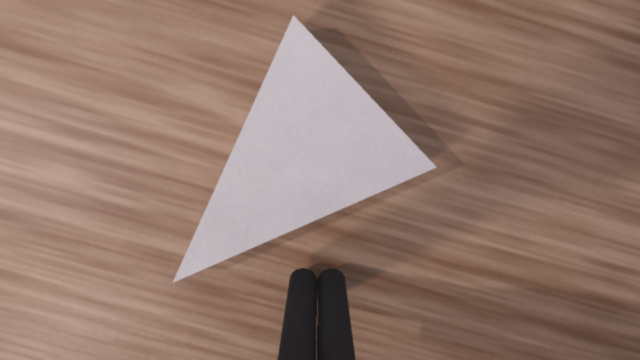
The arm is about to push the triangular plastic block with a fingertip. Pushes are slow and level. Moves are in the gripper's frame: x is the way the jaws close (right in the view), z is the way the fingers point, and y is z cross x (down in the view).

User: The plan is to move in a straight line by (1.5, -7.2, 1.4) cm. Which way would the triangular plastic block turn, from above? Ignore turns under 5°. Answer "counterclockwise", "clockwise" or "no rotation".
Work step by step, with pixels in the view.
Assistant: The push goes from (317, 284) to (360, 91).
In the view, it goes mostly up.
The center of mass is at (300, 157).
The push's line passes right of the center of mass.
Pushing up, right of the center of mass, turns it counterclockwise.
Answer: counterclockwise

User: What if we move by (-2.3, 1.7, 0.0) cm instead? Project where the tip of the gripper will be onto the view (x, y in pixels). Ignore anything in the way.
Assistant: (258, 320)
